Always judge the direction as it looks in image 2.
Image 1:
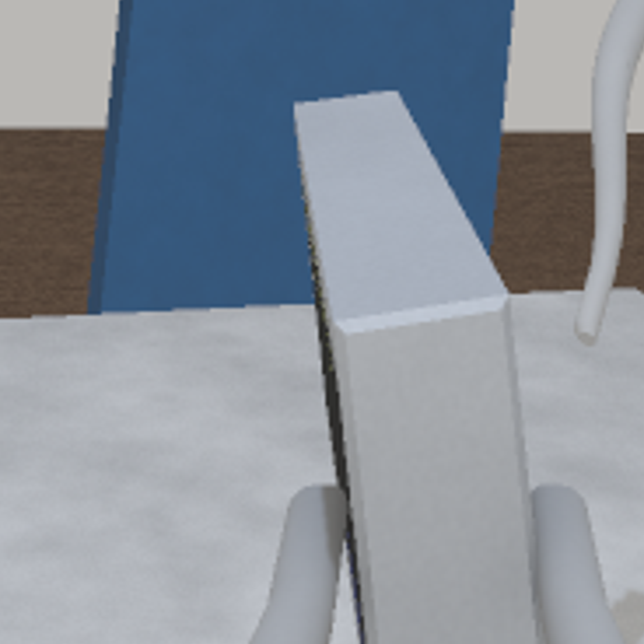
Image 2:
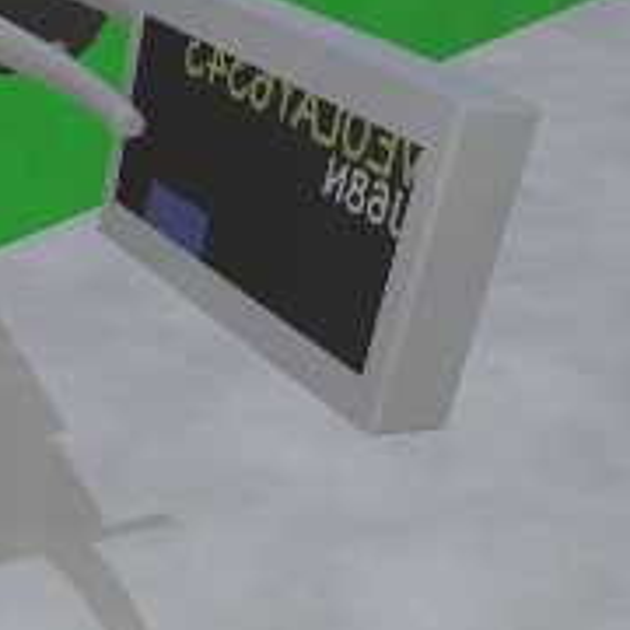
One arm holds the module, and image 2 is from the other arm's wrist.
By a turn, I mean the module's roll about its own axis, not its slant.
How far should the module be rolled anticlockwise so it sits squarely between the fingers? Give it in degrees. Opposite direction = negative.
6.1

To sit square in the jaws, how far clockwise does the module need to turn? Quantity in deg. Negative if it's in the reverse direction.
-6.1
